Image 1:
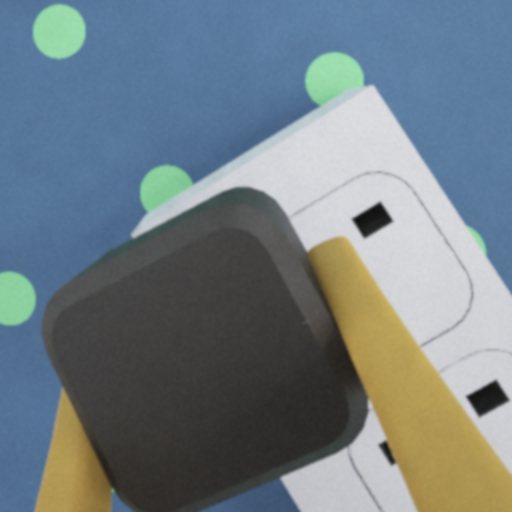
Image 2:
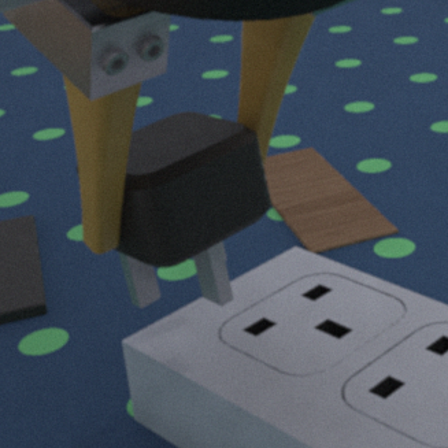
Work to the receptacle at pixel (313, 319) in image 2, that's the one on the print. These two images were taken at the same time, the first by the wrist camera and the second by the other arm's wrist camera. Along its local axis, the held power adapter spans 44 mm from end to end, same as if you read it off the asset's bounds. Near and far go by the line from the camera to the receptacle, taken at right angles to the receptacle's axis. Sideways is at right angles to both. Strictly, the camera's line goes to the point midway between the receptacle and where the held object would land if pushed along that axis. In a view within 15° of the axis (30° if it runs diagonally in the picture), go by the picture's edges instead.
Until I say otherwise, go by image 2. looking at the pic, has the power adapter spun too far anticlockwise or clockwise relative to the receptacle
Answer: clockwise
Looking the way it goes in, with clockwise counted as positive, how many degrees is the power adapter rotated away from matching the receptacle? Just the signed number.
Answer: +3
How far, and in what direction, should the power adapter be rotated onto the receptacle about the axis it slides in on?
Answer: 3 degrees counterclockwise
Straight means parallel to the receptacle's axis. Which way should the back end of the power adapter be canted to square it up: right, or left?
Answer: It should be canted right.
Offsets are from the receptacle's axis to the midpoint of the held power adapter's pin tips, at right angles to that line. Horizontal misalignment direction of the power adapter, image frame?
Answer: left
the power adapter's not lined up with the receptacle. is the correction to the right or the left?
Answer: to the right
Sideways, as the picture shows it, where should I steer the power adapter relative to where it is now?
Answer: Further right
